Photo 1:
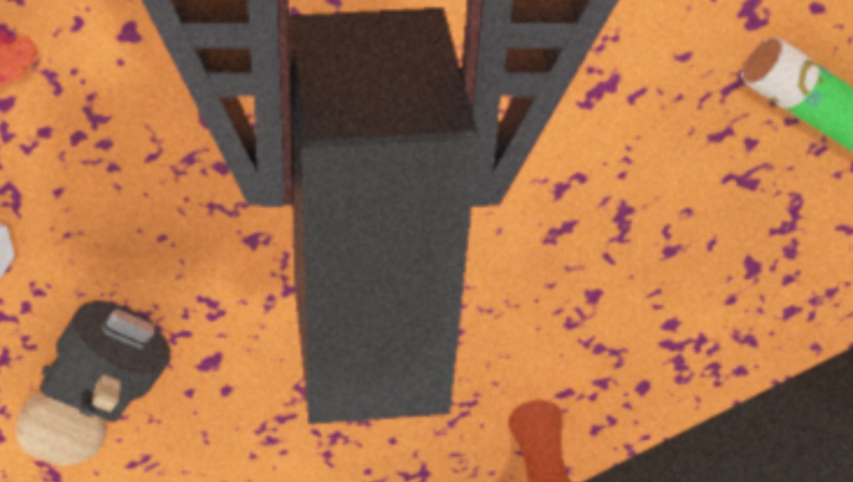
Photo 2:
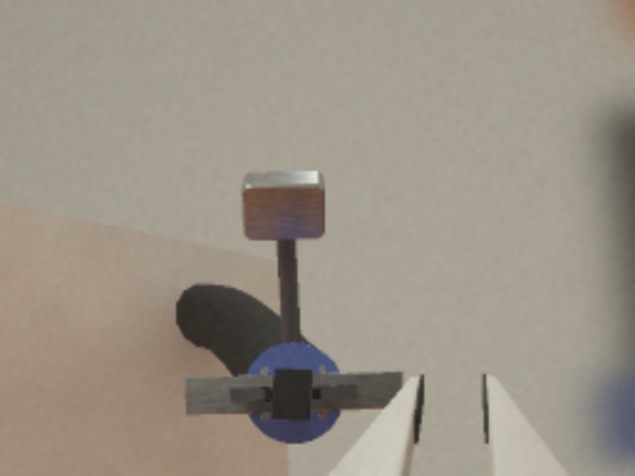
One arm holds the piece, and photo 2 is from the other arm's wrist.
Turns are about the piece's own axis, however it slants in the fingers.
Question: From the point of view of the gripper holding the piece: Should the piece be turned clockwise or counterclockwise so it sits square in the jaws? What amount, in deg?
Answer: clockwise, 5 degrees
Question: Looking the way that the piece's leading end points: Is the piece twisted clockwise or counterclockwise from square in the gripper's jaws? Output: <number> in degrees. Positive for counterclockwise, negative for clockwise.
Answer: +5
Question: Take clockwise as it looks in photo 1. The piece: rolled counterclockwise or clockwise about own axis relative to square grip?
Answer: counterclockwise
